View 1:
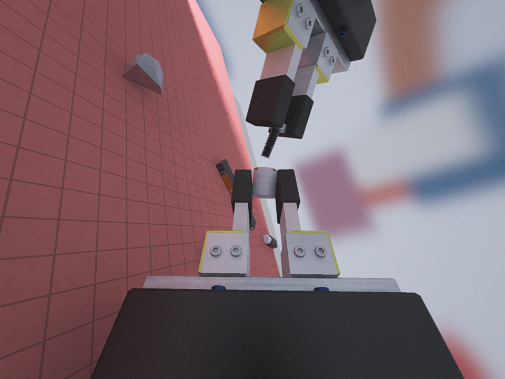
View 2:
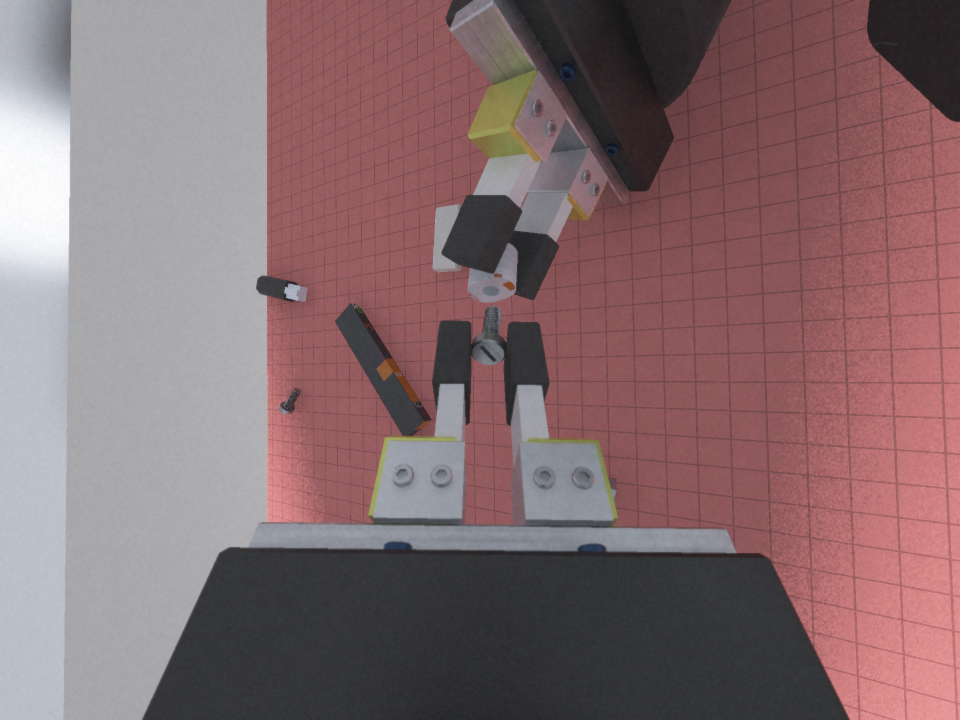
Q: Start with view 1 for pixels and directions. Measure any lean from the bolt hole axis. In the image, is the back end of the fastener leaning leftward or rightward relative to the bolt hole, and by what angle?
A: Rightward, 18°

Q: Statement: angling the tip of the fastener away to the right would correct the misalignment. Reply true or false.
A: true

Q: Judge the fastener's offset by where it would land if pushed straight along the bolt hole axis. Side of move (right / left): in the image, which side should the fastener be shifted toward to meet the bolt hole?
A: Right

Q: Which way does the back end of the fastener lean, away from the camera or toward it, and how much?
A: Toward the camera, 15 degrees.

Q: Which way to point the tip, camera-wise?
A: Toward the camera.

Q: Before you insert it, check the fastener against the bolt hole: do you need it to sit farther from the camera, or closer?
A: Farther
